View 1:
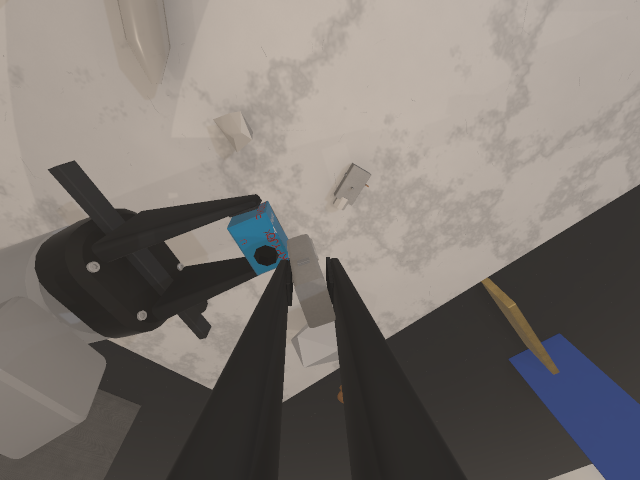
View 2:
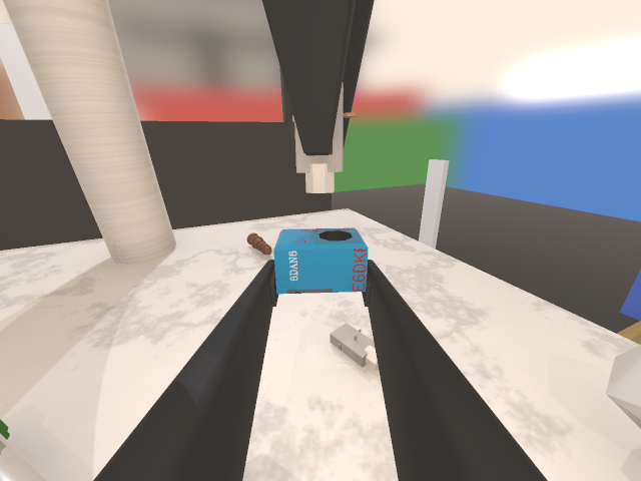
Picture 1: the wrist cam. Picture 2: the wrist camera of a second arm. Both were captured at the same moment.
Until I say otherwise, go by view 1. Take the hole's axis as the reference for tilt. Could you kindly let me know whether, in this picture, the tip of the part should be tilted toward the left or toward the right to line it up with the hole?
The tip should be tilted toward the right.
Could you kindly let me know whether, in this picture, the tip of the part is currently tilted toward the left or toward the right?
The tip is tilted toward the left.
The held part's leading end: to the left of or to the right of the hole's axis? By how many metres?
0.015 m right
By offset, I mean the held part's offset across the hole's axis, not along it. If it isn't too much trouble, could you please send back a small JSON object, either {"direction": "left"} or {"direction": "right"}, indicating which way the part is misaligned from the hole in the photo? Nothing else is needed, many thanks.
{"direction": "right"}
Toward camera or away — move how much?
12 mm away from the camera.
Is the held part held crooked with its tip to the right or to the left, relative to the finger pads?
Left
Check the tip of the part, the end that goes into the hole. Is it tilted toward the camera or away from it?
Away from it
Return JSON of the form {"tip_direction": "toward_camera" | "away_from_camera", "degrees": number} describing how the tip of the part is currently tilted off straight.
{"tip_direction": "away_from_camera", "degrees": 2}
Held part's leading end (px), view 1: [300, 246]
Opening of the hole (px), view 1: [266, 255]
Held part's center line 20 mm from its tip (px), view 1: [307, 273]
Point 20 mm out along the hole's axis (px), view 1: [262, 282]
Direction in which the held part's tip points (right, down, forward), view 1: [-0.19, -0.44, 0.88]
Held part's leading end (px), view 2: [320, 192]
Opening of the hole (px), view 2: [335, 235]
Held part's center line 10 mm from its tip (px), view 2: [320, 165]
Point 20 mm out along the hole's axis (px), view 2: [336, 173]
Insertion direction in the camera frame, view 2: [0.01, 0.94, 0.33]
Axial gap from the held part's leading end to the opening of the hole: 0.012 m
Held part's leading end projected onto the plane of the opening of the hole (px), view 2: [320, 221]
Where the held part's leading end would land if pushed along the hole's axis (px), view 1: [299, 233]
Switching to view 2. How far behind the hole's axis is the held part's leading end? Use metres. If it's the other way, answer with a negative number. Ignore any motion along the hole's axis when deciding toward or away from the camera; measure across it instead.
0.018
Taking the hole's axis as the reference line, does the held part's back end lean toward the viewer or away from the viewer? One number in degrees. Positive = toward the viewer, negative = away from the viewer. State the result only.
-5
